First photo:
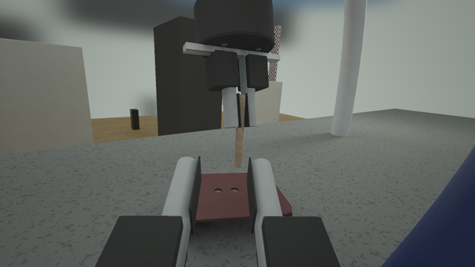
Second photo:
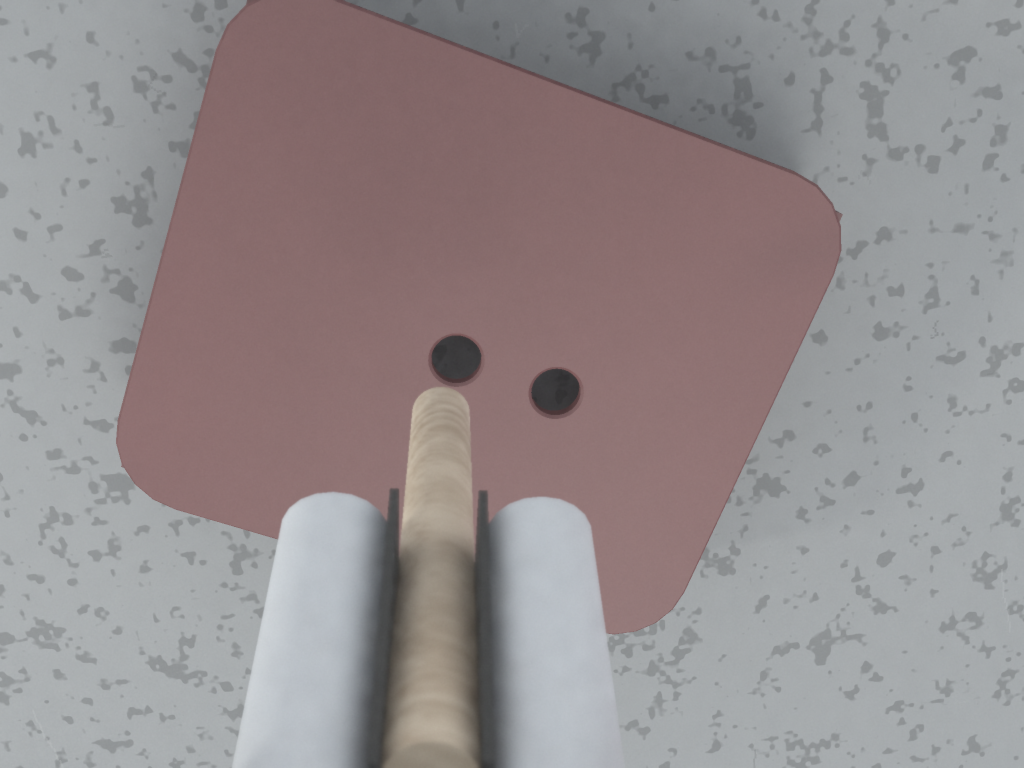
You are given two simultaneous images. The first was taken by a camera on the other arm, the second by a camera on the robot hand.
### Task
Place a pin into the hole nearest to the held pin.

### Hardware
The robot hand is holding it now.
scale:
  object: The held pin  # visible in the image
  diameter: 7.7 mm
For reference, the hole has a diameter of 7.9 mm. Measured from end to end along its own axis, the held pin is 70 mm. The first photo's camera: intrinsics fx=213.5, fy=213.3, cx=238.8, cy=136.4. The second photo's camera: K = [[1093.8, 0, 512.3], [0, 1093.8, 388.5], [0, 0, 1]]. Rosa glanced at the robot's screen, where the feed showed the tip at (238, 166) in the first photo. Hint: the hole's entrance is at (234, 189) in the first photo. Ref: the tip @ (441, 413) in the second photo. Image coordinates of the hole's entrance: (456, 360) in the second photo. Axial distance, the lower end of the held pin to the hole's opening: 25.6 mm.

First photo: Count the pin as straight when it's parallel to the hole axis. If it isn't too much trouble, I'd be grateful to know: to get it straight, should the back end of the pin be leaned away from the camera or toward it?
Toward

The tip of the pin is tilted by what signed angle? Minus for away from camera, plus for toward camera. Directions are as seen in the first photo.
+2°

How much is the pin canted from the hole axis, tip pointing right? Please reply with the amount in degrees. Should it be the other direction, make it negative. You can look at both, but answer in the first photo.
1
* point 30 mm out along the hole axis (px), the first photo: (236, 162)
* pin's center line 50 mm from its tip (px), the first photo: (240, 116)
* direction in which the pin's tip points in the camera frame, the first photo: [-0.04, 0.97, 0.23]
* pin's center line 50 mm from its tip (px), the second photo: (434, 627)
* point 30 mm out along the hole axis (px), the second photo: (457, 432)
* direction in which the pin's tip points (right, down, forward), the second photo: [-0.05, -0.38, 0.93]
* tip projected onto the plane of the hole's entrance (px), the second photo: (442, 354)
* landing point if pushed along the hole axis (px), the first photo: (236, 189)
